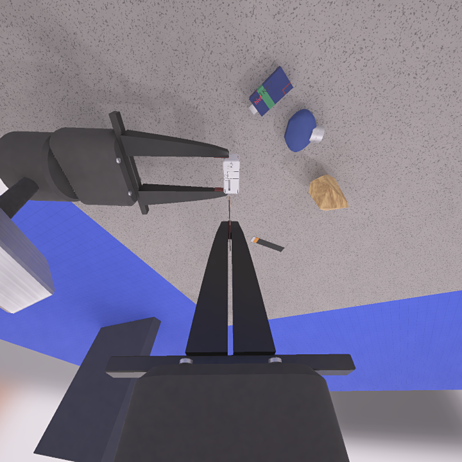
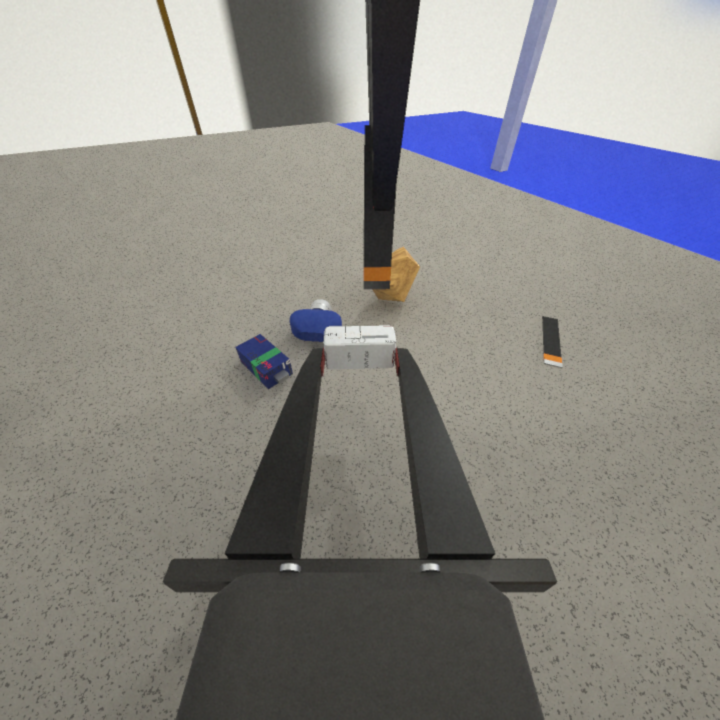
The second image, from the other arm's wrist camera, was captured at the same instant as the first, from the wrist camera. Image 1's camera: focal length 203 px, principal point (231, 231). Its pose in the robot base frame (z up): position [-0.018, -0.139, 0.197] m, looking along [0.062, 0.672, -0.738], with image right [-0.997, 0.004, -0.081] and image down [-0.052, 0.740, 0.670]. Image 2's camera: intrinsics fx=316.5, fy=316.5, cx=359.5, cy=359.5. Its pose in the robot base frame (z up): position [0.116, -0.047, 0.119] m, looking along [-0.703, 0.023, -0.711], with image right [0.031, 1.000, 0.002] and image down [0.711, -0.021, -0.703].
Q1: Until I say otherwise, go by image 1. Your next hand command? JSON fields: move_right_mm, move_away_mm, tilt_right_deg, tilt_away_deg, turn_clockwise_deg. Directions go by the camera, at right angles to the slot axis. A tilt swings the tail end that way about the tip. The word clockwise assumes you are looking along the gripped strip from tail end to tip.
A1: {"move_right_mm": -0.2, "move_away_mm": 0.0, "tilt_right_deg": 0, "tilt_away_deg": 0, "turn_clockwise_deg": 0}
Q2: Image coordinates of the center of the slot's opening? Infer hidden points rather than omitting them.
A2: (229, 185)
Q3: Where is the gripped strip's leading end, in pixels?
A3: (229, 199)
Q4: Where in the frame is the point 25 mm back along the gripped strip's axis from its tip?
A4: (229, 216)
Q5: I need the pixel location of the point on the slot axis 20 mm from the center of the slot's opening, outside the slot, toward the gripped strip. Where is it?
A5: (229, 196)
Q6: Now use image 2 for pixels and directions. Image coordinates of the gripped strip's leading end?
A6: (376, 288)
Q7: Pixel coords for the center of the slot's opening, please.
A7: (374, 336)
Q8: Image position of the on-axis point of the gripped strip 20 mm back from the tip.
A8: (378, 242)
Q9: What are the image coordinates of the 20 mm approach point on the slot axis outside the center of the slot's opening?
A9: (376, 300)
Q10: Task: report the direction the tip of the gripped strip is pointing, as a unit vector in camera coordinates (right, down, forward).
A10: [0.00, 0.77, 0.64]
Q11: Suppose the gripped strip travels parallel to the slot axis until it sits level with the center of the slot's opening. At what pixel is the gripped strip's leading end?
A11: (374, 336)
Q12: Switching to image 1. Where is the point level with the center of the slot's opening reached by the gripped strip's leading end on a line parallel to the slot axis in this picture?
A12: (229, 185)
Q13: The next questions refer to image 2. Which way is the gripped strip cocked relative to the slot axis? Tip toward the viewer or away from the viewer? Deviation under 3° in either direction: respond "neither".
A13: neither
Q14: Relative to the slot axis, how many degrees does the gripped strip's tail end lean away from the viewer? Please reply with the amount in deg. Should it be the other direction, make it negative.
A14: 0
